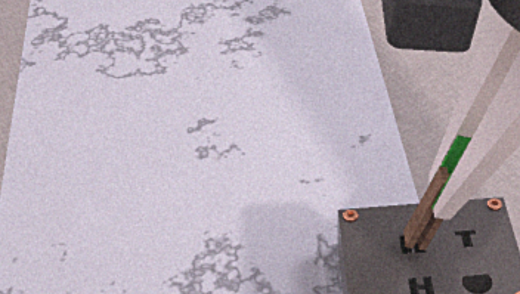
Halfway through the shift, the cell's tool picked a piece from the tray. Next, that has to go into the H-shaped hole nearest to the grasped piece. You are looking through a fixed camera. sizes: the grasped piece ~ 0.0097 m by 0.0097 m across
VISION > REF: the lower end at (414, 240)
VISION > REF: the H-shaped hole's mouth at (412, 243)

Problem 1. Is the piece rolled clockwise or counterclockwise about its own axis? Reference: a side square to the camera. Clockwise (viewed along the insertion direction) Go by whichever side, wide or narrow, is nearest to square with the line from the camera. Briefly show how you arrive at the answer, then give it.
Across its lower end, its midline runs from (404, 238) to (424, 241)
Square to the camera, that would run from (405, 234) to (423, 245)
So it's rolled about 29° counterclockwise
Final answer: counterclockwise
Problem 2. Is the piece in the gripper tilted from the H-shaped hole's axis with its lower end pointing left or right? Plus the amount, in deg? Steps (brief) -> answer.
Lower end at (414, 240)
10 mm back along its center line: (422, 226)
If it were straight, that would be at (415, 224)
The difference has a component of 7.1 px right
At about 2.23 px/mm, that's 7.1 / 2.23 = 3.2 mm
Its top leans asin(3.2 / 10) = 19° that way, so its lower end points left
Final answer: left, 19°
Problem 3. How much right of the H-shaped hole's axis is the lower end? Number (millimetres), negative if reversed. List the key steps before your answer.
Lower end at (414, 240), H-shaped hole at (412, 243)
Gap along the axis ≈ 1.9 mm
Pushed straight in, it lands at (414, 242)
Its miss has a component of 1.6 px right
Scale that way ≈ 2.2 px/mm
Offset = 1.6 / 2.2 = 0.7 mm
Final answer: 0.7
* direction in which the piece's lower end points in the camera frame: [-0.37, 0.76, 0.53]
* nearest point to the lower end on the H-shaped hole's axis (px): (413, 240)
